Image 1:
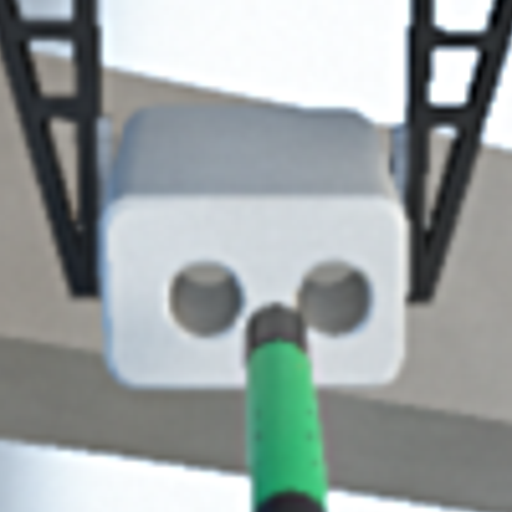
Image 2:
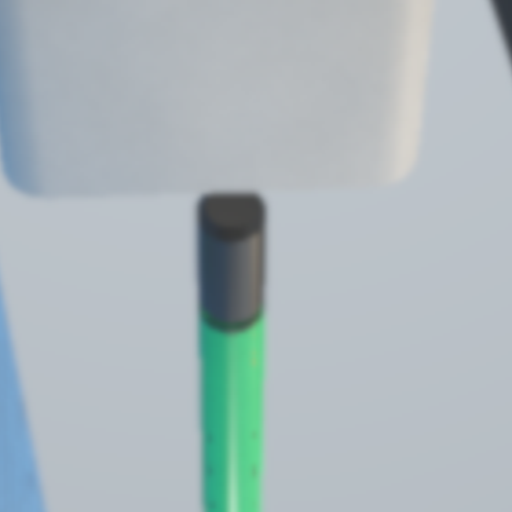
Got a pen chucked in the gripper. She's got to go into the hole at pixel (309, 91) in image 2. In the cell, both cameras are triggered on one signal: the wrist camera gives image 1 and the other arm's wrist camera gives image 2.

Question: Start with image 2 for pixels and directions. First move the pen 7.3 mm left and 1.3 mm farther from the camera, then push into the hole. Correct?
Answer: Not yet. That move goes the wrong way. Move the pen 7.3 mm right and 1.3 mm farther from the camera. Then guide it straight in.
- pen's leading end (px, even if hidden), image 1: [275, 332]
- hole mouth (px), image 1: [334, 301]
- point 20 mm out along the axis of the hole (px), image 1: [342, 350]
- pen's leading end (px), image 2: [231, 205]
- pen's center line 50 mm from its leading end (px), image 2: [231, 481]
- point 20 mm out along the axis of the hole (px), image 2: [303, 229]
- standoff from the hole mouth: 15.0 mm
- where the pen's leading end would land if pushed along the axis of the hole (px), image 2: [231, 99]
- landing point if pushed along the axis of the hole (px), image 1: [272, 295]
